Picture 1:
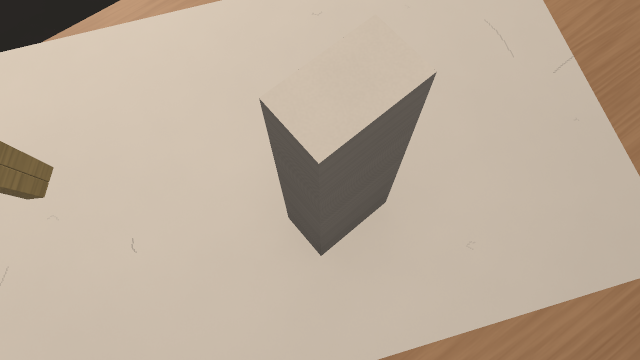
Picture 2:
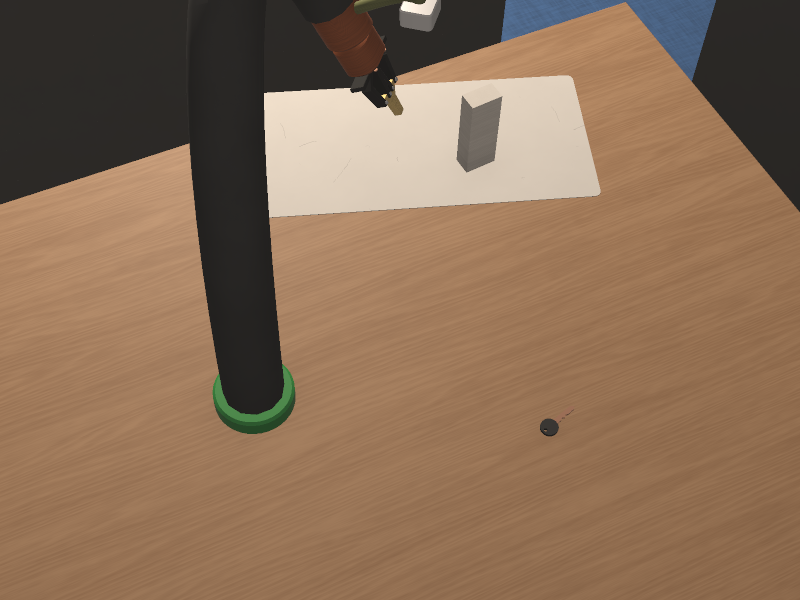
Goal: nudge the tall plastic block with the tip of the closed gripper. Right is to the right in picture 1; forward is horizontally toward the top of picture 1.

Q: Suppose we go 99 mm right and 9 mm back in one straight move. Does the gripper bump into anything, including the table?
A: Yes
